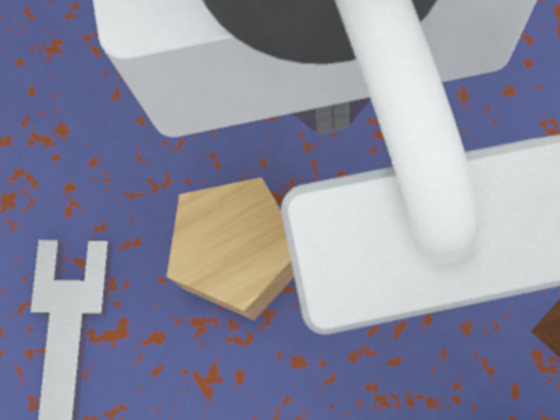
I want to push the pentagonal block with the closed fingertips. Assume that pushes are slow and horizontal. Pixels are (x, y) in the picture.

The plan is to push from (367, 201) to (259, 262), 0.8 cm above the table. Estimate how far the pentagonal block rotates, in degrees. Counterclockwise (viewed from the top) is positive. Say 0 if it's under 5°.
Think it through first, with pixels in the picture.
In the picture, it goes mostly left.
The center of mass is at (236, 249). Projected to the push's height, it's at (240, 253).
The push's line passes below the center of mass.
Pushing left, below the center of mass, turns it clockwise.
Answer: -23
